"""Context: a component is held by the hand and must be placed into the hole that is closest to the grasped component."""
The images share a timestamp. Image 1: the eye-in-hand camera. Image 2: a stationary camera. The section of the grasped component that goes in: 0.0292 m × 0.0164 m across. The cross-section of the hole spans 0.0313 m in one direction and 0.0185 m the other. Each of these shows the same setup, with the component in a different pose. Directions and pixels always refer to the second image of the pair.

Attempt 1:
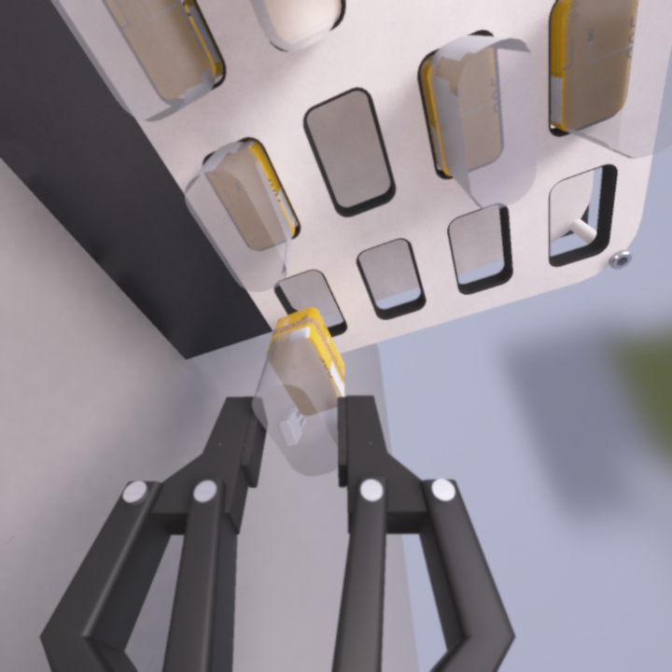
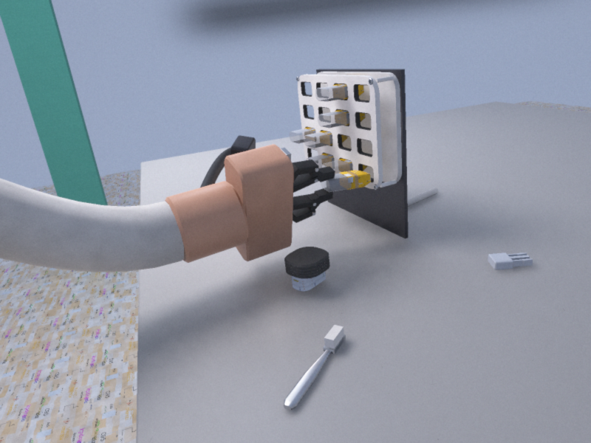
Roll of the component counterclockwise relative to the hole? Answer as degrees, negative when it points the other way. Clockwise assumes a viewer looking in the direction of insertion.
2
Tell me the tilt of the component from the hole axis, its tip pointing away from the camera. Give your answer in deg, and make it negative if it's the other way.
-9
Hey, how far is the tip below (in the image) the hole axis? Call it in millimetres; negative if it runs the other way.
5.5
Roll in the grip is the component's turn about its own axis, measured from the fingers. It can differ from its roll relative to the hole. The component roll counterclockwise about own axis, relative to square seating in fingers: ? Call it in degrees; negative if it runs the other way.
22
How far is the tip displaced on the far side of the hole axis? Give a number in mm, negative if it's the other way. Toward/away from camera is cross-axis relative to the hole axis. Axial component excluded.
-6.6
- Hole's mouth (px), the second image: (365, 172)

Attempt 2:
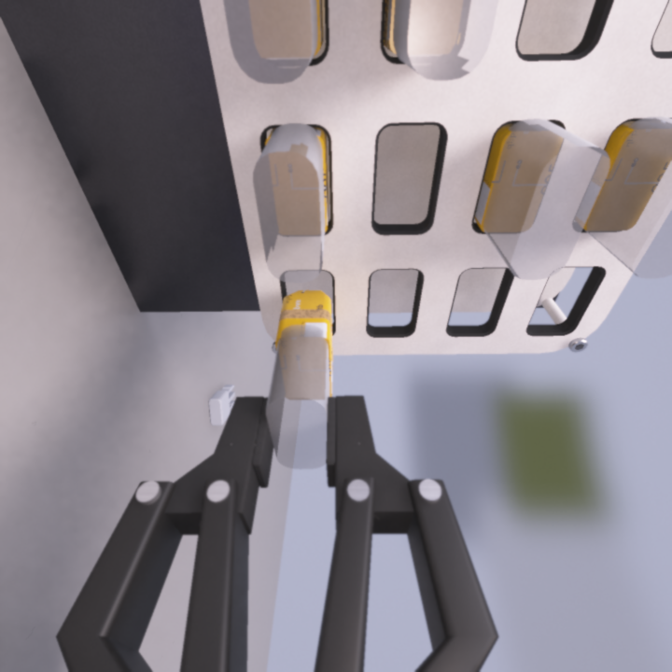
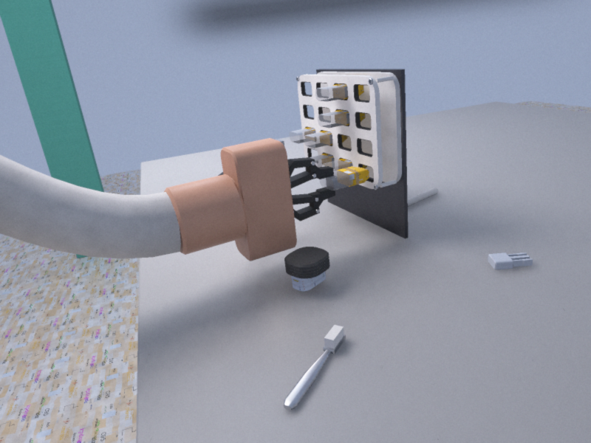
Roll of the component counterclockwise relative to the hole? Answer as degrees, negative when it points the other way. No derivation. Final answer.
0
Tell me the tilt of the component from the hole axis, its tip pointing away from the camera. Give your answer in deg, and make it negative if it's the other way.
0
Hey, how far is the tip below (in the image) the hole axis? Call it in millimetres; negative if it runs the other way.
-0.6
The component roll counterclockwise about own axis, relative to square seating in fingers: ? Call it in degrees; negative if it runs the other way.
0
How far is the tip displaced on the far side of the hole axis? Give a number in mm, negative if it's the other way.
-0.5
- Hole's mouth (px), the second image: (365, 172)
